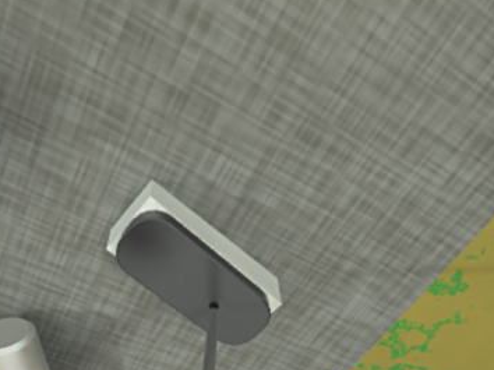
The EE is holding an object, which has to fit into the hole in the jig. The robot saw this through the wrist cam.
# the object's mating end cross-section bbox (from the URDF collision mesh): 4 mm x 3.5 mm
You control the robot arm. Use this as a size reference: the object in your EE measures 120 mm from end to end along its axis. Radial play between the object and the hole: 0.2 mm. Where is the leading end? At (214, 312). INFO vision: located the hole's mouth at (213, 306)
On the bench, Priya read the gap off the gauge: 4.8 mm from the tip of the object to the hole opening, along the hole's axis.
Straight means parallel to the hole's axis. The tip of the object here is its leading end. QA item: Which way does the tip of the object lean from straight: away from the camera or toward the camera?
The tip leans 6.3° away from the camera.

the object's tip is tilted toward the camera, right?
no

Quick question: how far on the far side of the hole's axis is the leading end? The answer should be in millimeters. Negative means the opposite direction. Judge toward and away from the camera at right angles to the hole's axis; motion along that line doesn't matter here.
0

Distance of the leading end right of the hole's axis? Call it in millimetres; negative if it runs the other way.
0

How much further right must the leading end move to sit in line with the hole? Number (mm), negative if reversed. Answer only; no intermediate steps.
0

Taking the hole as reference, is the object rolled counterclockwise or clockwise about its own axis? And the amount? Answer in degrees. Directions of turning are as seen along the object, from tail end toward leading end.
Unclear from this view: probably between 25.0° clockwise and 13.0° counterclockwise. A closer look or another angle would help.

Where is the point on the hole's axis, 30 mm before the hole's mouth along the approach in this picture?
(212, 349)
